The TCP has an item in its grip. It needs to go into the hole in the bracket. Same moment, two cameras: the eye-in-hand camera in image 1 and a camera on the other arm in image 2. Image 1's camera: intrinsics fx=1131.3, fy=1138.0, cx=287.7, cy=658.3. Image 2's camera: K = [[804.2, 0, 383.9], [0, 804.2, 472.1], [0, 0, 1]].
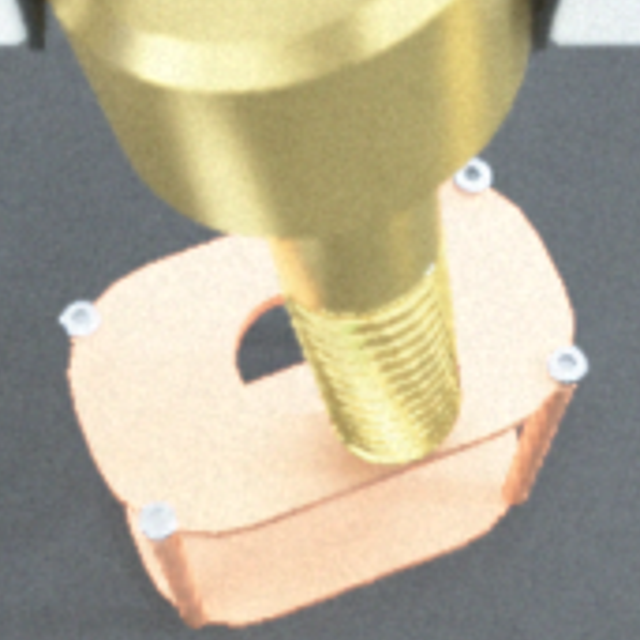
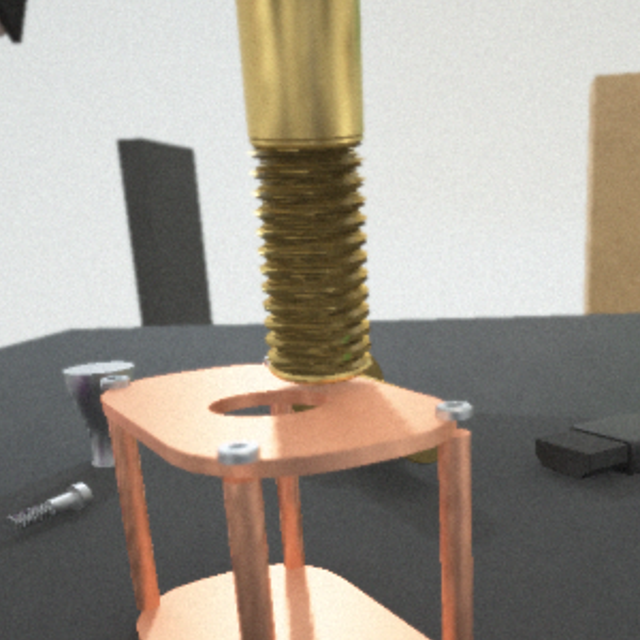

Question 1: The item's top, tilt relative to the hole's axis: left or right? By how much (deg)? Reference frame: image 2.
0.2 degrees right
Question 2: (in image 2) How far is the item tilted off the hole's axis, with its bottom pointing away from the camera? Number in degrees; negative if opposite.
9.4
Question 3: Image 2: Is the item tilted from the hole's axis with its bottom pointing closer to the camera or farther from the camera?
Farther
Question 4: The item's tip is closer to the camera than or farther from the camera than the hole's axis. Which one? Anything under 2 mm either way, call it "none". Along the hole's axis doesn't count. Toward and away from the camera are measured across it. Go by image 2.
Farther
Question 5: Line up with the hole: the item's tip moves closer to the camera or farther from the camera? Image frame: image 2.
Closer
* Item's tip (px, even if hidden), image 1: (395, 404)
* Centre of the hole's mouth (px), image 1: (301, 351)
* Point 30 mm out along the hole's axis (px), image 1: (295, 229)
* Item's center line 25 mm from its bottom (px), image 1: (373, 312)
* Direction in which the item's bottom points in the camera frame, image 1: [0.20, 0.25, 0.95]
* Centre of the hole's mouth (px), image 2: (269, 402)
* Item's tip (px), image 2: (320, 367)
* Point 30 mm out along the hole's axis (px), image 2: (252, 219)
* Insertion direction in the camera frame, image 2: [0.05, 0.95, 0.30]
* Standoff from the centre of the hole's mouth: 3 mm
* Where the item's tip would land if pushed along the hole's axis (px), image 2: (321, 383)
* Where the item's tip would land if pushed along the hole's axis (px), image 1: (394, 413)
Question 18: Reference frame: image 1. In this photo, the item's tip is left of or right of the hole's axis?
Right
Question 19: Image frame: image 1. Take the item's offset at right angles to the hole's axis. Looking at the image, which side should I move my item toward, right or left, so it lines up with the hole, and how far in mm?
Left, 14 mm
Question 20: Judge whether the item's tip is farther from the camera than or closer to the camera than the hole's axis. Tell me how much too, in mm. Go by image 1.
10 mm closer
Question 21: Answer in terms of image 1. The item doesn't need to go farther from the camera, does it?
Yes, it does.
